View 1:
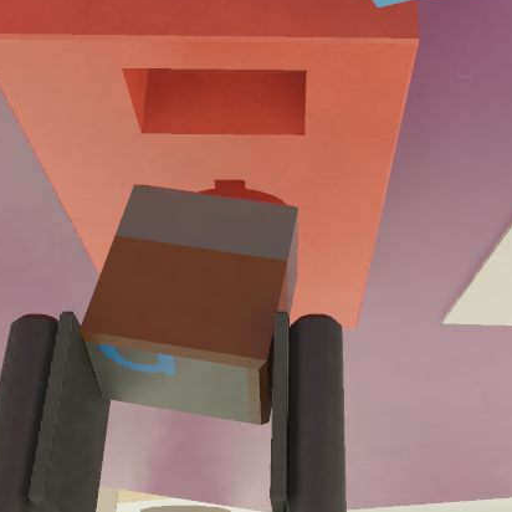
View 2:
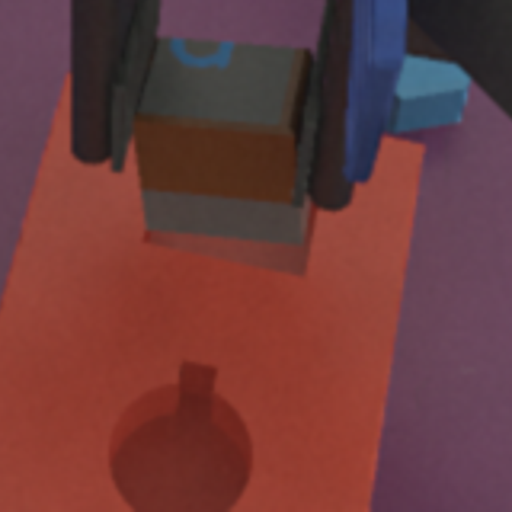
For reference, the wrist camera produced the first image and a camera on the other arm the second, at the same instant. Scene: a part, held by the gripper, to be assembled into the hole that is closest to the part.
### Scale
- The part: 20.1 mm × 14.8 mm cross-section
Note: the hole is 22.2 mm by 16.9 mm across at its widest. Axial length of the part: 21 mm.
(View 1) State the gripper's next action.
Tilt the part's rear end 10° right and 12° farther from the camera, pivoting on its leading end. Shift the part 1.1 mm left and 6.4 mm closer to the camera. Then guide it straight in.

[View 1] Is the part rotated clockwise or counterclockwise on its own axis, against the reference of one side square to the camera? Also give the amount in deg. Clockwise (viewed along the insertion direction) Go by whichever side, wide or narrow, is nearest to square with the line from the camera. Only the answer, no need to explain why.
Counterclockwise, 12°
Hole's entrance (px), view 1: (219, 103)
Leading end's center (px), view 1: (220, 227)
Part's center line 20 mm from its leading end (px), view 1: (178, 377)
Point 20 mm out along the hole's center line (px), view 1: (209, 254)
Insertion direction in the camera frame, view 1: [0.00, -0.84, 0.55]
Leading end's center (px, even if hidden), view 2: (234, 197)
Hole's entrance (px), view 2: (235, 203)
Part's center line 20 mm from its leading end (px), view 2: (222, 84)
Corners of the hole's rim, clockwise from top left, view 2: (168, 132), (326, 164), (305, 277), (141, 242)
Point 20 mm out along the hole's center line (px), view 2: (242, 129)
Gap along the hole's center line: 14.1 mm
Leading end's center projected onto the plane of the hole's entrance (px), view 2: (229, 247)
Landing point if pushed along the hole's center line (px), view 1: (226, 127)

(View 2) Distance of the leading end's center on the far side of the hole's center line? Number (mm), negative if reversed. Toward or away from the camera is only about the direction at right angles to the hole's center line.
-6.5

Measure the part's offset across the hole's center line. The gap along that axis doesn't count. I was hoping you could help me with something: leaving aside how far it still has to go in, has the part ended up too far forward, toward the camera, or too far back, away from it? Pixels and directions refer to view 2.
forward
